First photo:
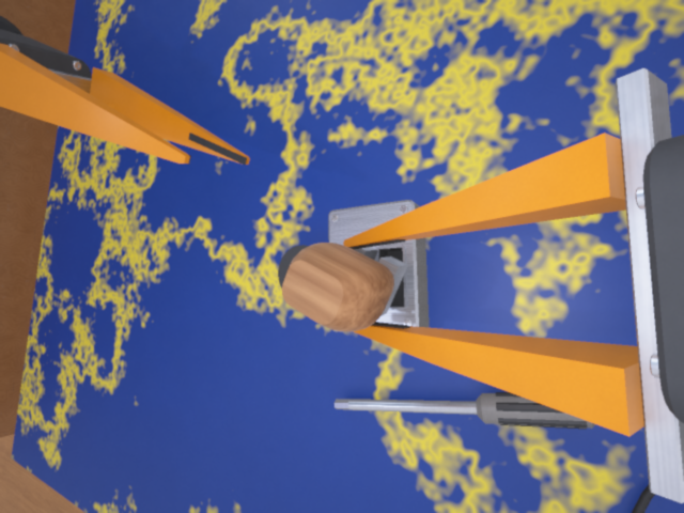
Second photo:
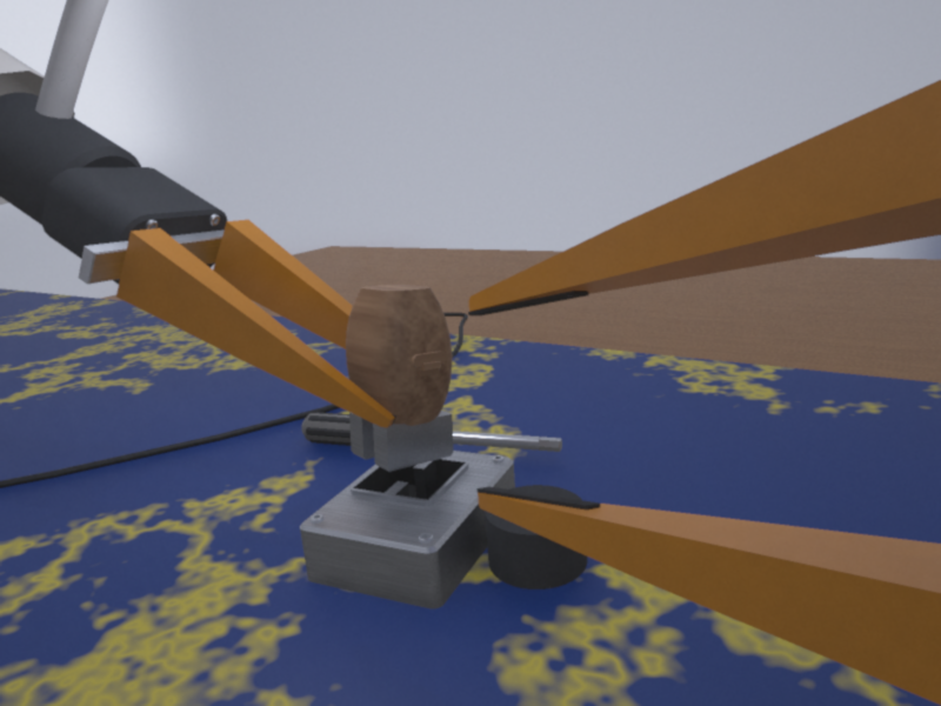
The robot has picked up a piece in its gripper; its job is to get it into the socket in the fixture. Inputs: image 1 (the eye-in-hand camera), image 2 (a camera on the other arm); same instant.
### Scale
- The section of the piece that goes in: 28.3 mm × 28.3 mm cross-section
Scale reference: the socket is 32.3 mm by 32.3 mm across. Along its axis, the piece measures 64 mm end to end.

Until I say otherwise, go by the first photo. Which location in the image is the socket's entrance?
x=375, y=278
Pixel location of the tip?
x=375, y=277
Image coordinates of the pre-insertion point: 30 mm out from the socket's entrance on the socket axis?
x=351, y=276
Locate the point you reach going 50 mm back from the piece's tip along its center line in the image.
x=329, y=287
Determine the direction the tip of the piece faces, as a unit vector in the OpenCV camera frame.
[0.46, -0.05, 0.89]
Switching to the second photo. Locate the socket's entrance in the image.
x=410, y=474
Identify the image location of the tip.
x=401, y=454
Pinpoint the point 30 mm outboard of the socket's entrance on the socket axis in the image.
x=403, y=401
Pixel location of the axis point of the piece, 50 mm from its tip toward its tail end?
x=396, y=325
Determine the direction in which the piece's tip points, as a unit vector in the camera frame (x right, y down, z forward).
[0.02, 0.98, 0.17]
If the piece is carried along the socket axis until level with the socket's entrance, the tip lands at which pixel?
x=404, y=474
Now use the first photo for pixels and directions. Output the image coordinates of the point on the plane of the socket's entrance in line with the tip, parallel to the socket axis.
x=380, y=277
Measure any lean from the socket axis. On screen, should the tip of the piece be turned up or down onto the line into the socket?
down
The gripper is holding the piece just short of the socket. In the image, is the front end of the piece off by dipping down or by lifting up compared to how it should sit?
up
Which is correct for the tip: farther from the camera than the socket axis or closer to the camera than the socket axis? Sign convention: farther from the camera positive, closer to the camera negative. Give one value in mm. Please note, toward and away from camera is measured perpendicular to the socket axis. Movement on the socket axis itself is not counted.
-3.0
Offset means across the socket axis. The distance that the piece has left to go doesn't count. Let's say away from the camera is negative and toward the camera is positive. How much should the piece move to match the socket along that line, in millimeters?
-3.0 mm
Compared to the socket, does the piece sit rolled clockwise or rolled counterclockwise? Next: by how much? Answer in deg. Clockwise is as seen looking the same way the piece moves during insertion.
Clockwise, 28°
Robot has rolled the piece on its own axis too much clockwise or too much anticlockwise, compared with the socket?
clockwise
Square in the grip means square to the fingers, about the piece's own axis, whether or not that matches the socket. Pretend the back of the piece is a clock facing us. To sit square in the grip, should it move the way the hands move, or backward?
It should move backward, 29°.
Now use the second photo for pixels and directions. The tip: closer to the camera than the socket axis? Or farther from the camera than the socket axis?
Farther
